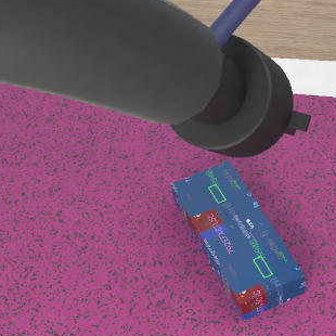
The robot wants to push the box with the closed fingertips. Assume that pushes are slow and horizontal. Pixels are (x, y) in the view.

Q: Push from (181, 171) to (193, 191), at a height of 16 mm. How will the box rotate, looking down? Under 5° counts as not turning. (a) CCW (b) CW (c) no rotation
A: c
